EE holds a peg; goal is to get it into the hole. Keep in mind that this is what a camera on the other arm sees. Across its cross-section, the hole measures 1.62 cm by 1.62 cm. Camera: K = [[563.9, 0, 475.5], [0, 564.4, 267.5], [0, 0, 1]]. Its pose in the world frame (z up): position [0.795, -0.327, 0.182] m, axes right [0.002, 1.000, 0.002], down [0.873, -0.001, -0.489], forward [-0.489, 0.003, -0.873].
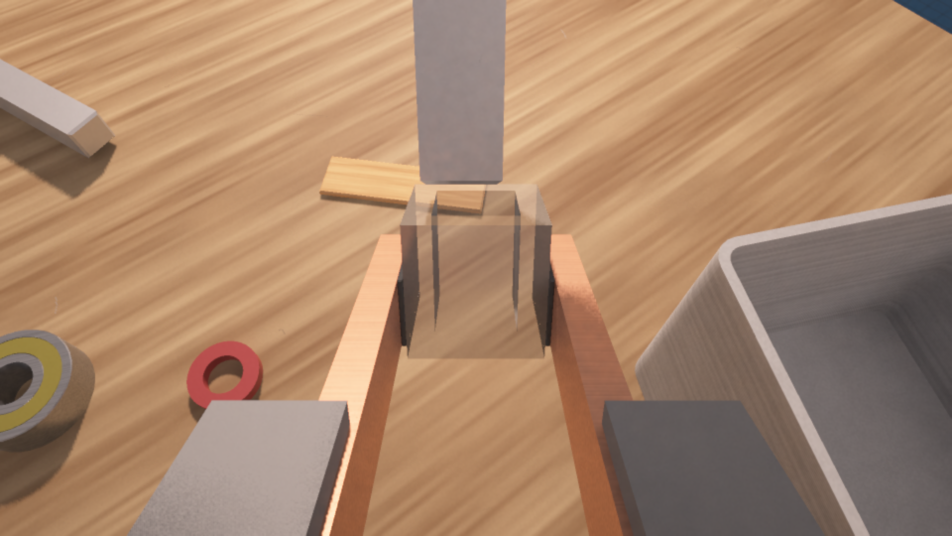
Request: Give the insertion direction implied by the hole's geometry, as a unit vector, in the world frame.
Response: [0.60, 0.00, -0.80]
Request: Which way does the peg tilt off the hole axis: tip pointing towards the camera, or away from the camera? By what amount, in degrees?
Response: 0 degrees
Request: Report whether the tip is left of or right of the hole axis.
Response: left
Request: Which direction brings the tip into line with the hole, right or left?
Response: right
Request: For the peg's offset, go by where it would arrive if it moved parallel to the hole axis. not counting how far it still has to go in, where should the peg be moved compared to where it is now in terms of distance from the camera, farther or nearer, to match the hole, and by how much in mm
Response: farther, 3.3 mm
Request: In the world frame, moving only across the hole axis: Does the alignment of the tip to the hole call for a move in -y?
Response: no
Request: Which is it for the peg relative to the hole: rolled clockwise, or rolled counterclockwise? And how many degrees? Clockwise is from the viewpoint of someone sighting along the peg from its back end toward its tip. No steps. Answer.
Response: 0 degrees
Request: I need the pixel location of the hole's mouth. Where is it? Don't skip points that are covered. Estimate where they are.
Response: (475, 202)
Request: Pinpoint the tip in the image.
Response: (462, 175)
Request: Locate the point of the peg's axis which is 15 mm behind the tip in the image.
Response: (461, 90)
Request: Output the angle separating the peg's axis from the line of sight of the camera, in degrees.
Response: 76
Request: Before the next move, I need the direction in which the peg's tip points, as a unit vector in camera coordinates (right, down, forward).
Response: [0.00, 0.92, 0.40]
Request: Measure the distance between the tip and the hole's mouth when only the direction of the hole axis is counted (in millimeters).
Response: 6.1
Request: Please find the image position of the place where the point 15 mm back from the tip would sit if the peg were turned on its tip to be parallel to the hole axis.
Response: (461, 90)
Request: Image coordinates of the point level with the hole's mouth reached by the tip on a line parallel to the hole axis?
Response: (462, 207)
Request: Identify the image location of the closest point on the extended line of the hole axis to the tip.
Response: (475, 171)
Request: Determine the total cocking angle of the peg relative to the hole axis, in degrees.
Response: 0
